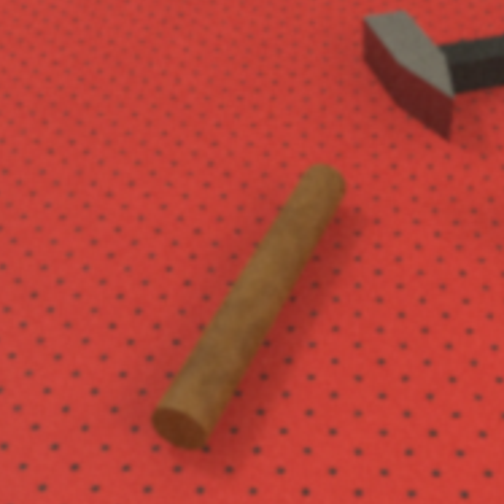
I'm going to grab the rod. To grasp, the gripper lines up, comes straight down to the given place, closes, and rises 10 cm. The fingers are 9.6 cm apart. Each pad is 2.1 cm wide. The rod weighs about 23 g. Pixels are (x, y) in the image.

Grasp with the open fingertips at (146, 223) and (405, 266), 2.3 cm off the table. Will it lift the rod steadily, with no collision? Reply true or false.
false
